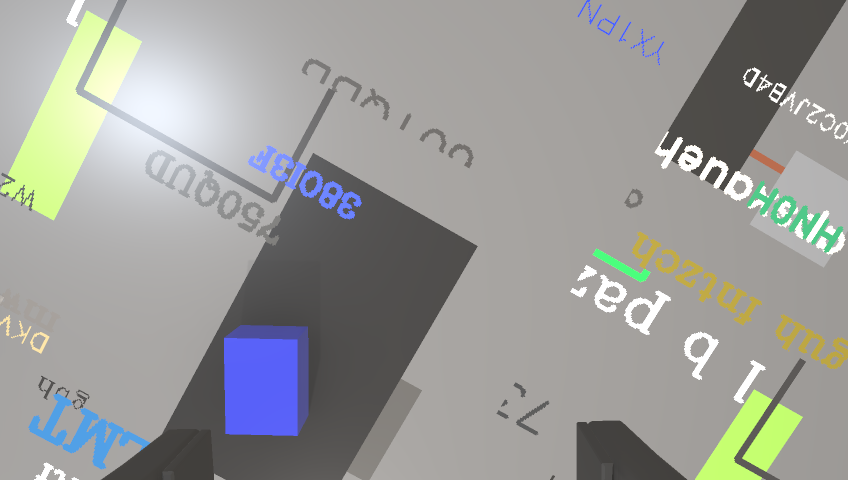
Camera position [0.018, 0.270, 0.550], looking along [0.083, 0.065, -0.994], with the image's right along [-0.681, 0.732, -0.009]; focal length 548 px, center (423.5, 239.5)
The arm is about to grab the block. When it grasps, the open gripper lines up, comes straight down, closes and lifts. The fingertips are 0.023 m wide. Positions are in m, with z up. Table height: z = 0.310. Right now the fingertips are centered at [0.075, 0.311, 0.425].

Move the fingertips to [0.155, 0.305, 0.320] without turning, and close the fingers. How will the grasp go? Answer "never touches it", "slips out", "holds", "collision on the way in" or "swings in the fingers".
never touches it

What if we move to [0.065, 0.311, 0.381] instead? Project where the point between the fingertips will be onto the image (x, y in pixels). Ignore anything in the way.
[423, 379]

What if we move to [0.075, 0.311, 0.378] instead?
[403, 395]

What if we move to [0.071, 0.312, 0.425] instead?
[408, 462]

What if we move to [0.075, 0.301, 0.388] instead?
[378, 387]
